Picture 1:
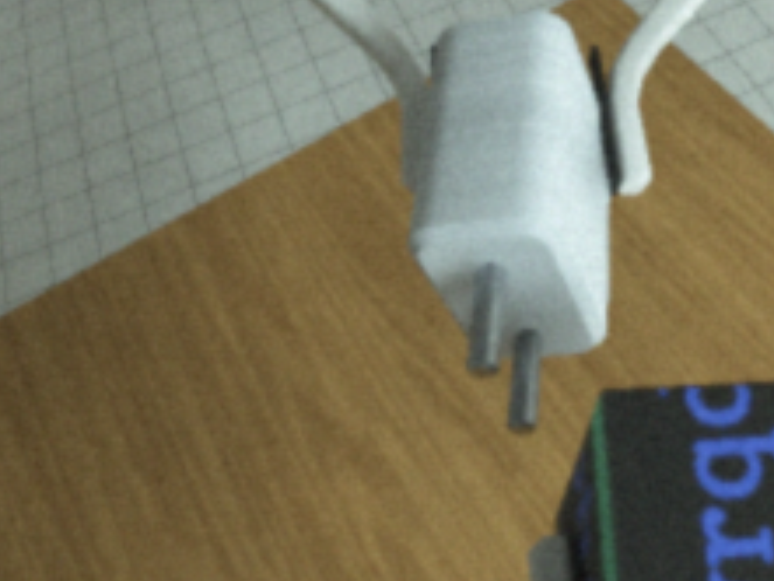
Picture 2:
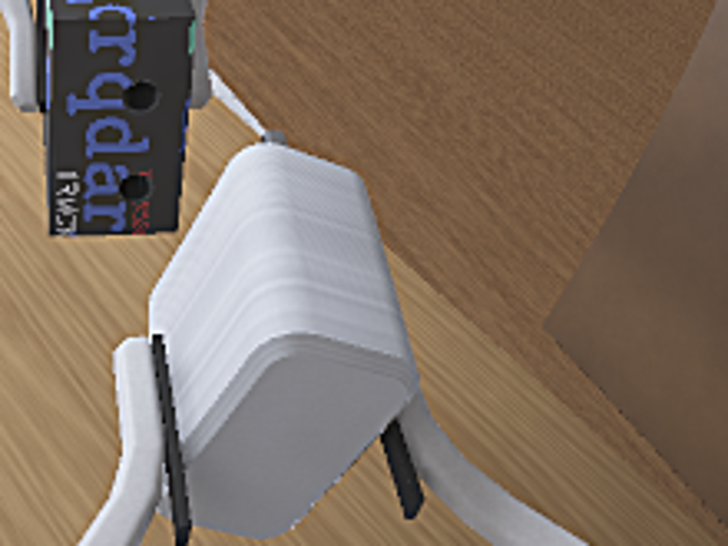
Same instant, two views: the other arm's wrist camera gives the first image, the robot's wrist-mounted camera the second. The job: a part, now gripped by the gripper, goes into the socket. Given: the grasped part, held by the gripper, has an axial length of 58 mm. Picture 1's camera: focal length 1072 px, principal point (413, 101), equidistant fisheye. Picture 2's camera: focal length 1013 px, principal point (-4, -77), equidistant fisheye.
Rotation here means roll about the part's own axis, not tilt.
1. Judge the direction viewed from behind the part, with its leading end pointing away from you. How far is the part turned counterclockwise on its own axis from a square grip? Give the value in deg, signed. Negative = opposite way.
-21
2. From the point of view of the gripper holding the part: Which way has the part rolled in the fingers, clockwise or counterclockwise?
clockwise
